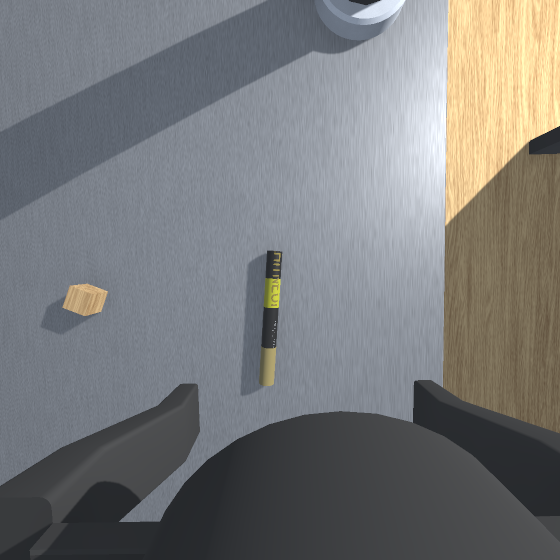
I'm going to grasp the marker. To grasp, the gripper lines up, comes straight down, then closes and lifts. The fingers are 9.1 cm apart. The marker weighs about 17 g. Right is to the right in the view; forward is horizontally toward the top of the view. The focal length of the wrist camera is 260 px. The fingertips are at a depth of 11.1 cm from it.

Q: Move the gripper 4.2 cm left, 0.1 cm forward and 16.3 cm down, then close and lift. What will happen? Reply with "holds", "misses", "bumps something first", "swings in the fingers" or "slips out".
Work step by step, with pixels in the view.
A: Open fingertips: [206, 319] and [293, 318]
Their height above the table: 0.9 cm
Way in: clear.
The fingers overlap it by 0.8 cm from their tips.
Width at the pads: 1.5 cm
Once gripped, the pads press on it about 5° from head-on.
Weight: about 17 g
Center of mass: [270, 318], 0.0 cm horizontally from the middle of where it's gripped
The pads can hold that.
Answer: holds

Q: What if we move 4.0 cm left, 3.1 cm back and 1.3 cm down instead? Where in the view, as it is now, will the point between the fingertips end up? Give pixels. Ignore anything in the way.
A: [219, 454]

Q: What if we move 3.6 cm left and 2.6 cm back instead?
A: [221, 464]
